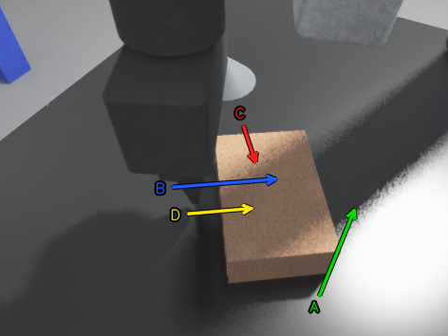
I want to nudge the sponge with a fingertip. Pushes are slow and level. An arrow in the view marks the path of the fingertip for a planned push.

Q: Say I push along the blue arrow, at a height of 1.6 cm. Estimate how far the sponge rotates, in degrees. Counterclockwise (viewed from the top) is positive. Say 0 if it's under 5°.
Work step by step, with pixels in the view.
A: The push goes from (173, 187) to (275, 179).
In the view, it goes mostly right.
The center of mass is at (269, 200).
The push's line passes above the center of mass.
Pushing right, above the center of mass, turns it clockwise.
Answer: -30
